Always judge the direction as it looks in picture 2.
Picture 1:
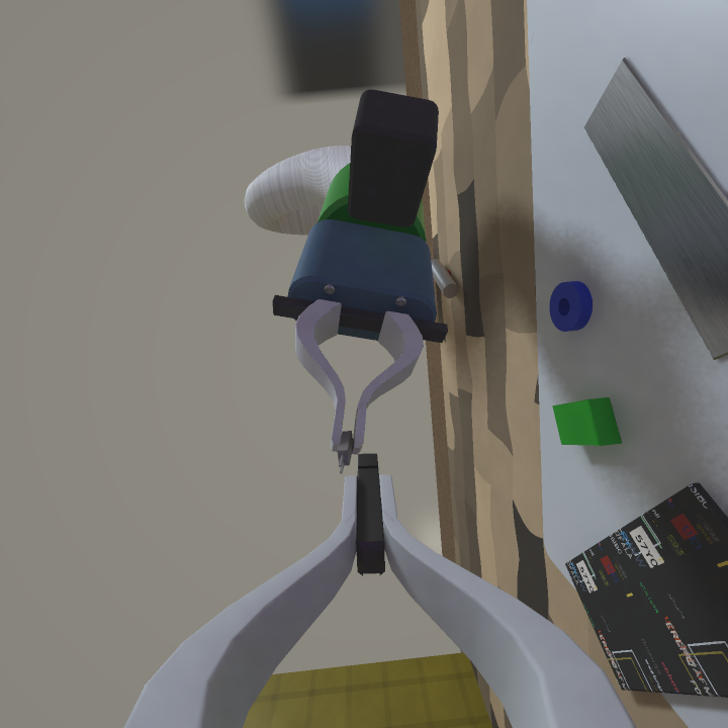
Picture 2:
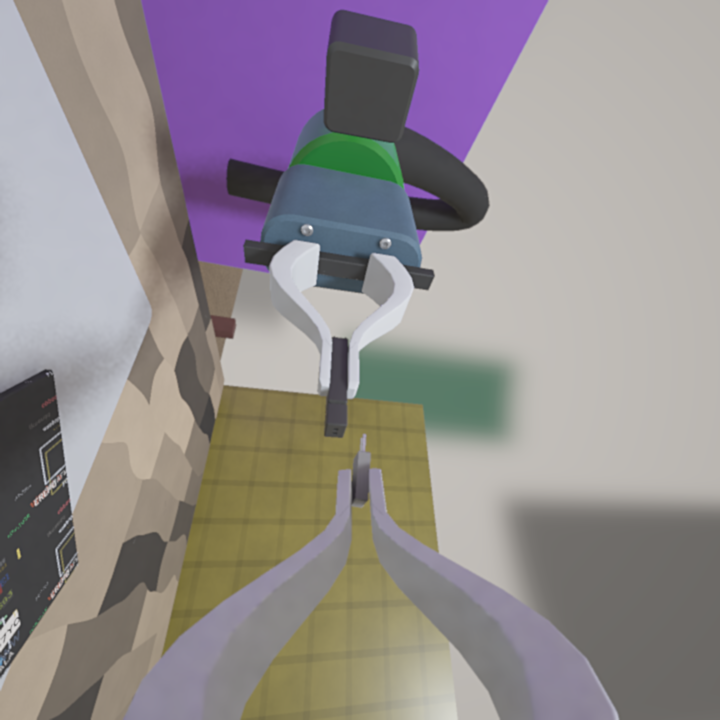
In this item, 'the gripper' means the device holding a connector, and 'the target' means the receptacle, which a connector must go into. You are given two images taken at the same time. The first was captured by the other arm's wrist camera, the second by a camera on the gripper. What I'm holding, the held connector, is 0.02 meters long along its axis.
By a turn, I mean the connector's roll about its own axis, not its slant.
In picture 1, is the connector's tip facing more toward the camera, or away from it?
toward

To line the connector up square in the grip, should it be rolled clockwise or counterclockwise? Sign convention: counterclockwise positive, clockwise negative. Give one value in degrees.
16

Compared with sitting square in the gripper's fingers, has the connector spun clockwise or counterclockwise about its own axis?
clockwise
